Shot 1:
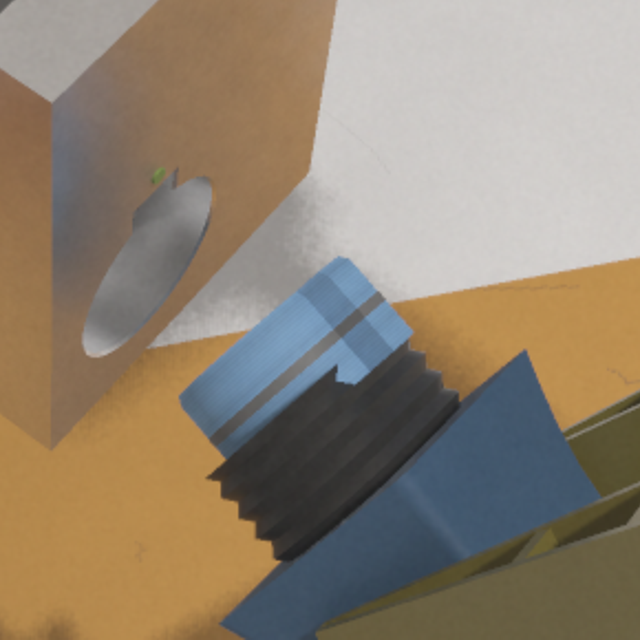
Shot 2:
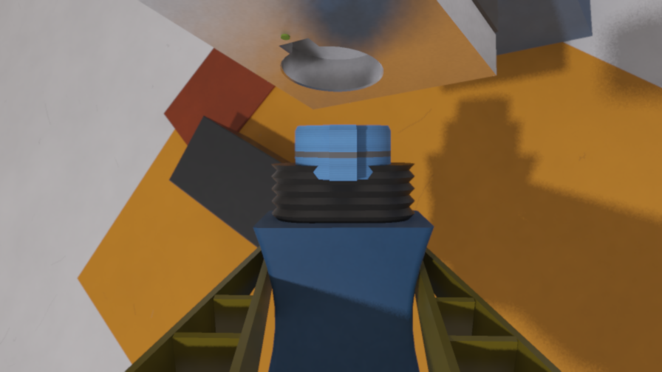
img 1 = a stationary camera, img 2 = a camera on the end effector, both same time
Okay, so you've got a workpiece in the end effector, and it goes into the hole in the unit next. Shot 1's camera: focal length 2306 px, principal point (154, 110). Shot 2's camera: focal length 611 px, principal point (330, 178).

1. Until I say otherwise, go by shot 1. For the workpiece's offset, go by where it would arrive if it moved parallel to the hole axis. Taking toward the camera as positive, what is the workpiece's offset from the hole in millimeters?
-3.8 mm
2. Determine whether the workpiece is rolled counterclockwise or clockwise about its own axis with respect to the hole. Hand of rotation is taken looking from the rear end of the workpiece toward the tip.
Clockwise
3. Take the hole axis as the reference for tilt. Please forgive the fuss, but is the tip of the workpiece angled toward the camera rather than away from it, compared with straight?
Yes
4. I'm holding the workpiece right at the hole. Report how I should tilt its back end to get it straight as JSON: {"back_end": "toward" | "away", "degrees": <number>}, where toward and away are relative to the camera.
{"back_end": "toward", "degrees": 12.9}
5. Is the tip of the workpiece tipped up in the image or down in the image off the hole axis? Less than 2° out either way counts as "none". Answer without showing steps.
Up
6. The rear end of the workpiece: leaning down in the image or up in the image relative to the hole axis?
Down
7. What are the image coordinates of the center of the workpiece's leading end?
(249, 335)
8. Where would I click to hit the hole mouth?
(150, 267)
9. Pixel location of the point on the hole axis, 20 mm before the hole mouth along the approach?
(291, 364)
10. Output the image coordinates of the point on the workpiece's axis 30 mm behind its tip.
(425, 538)
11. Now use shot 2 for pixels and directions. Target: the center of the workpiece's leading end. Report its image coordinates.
(342, 126)
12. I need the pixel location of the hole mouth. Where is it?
(331, 70)
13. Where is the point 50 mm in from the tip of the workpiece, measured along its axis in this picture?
(343, 334)
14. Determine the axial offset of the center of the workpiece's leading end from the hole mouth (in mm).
13.1 mm
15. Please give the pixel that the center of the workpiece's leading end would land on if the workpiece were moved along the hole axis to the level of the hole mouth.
(345, 75)
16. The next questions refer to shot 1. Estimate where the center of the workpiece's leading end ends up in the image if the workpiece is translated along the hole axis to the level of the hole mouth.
(159, 272)
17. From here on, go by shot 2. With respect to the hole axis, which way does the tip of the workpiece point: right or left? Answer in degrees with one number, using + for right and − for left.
-3.4
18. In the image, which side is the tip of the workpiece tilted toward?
Left
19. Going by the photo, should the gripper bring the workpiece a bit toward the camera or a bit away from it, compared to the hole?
A bit toward the camera, 1.9 mm.
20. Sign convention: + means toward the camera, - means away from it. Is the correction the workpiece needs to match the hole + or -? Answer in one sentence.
The correction is +.
